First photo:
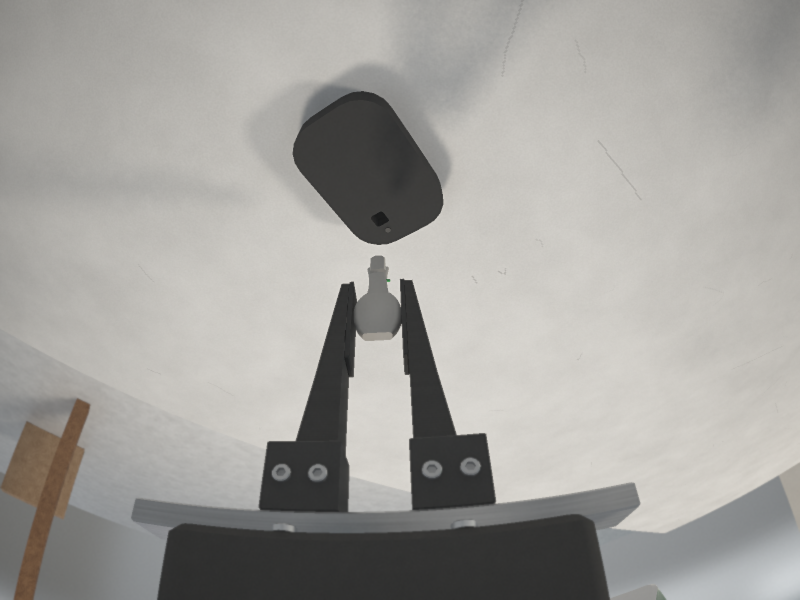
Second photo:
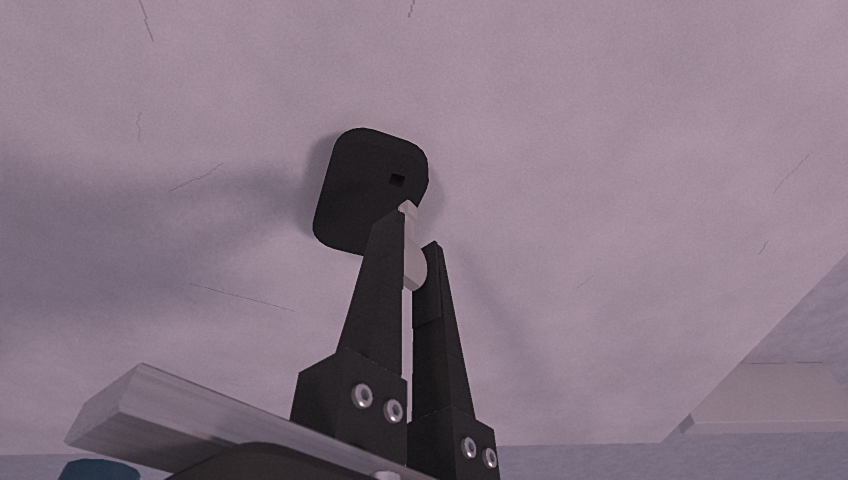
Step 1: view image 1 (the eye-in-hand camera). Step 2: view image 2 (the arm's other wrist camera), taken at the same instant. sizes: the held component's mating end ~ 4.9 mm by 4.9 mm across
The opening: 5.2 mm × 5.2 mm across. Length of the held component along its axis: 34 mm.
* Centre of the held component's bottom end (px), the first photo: (378, 258)
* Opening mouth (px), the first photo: (379, 219)
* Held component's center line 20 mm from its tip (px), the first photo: (377, 300)
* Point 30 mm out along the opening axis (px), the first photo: (379, 274)
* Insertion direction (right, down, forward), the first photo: [-0.03, -0.70, 0.72]
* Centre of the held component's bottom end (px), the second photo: (407, 204)
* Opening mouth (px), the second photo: (396, 180)
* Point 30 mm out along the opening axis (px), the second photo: (394, 237)
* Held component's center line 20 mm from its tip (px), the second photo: (407, 246)
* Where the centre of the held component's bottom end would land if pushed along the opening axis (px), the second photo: (408, 174)
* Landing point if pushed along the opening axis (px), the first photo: (378, 230)
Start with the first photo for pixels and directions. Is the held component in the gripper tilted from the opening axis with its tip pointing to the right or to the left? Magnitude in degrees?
0°
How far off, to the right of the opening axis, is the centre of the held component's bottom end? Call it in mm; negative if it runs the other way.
0
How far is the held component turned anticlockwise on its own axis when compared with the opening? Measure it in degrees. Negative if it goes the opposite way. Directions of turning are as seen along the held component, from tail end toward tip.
-29
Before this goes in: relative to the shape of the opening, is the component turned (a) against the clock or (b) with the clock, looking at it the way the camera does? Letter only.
b
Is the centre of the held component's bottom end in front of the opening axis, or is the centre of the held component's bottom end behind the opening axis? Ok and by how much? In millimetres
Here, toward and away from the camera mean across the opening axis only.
Behind, 5 mm
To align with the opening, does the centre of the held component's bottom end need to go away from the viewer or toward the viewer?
Toward
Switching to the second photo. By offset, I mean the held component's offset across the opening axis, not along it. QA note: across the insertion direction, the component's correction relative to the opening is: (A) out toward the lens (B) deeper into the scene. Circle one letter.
B
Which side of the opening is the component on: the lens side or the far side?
the lens side
